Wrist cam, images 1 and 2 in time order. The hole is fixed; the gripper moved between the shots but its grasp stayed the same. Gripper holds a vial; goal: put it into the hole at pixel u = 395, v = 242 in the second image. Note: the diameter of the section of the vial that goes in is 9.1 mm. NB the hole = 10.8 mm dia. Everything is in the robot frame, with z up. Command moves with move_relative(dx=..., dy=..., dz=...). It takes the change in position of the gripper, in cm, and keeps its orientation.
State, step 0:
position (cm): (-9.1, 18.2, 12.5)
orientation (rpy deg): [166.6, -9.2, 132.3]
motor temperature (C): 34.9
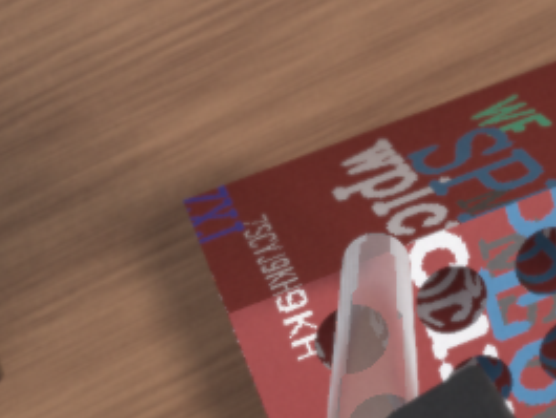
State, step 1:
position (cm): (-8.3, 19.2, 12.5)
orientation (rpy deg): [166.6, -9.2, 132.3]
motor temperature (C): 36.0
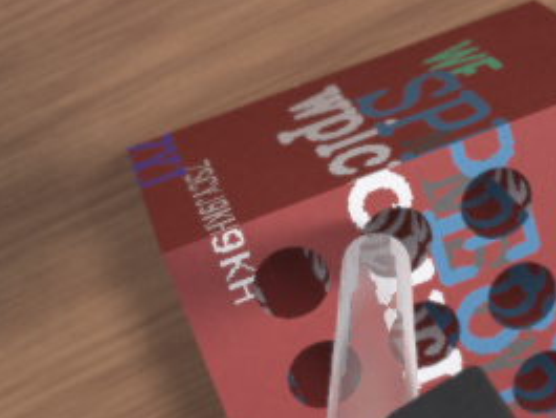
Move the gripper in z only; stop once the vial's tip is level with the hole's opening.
move_relative(dx=0.0, dy=0.0, dz=-0.9)
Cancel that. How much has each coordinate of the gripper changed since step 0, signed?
(0.8, 1.0, 0.0)
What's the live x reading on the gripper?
-8.3
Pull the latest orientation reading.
[166.6, -9.2, 132.3]
